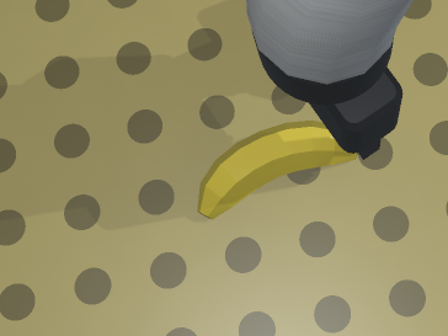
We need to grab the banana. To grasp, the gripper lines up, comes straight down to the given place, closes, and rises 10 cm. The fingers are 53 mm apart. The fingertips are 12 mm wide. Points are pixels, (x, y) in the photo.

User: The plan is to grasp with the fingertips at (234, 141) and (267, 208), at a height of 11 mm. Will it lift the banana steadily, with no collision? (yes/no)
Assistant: yes
